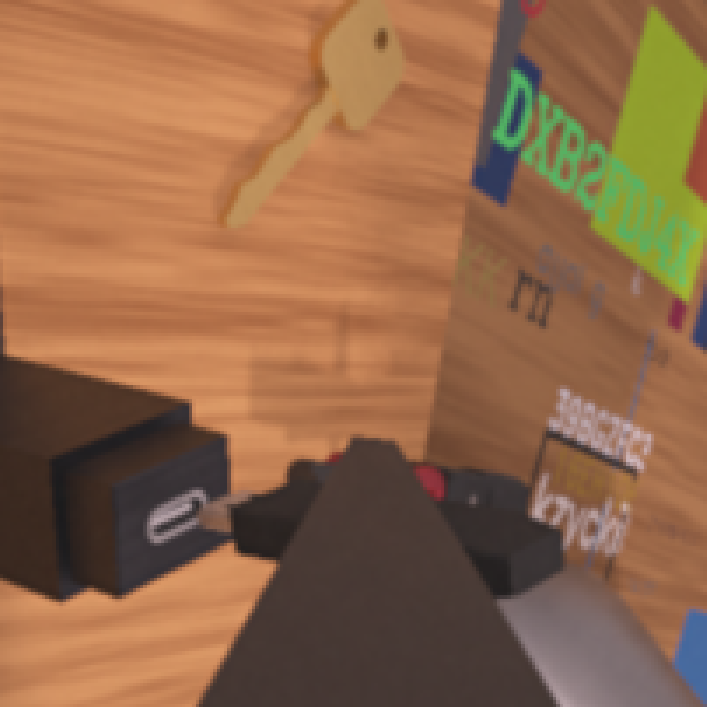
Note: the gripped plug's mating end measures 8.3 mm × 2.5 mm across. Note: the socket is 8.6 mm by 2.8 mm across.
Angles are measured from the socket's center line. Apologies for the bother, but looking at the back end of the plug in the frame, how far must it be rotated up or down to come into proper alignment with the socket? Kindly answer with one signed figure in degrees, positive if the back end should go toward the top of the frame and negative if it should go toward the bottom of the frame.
-5°
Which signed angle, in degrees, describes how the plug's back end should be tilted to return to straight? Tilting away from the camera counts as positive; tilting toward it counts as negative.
+9°
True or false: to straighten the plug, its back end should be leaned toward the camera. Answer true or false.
false
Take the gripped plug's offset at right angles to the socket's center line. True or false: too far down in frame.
False
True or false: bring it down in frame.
True
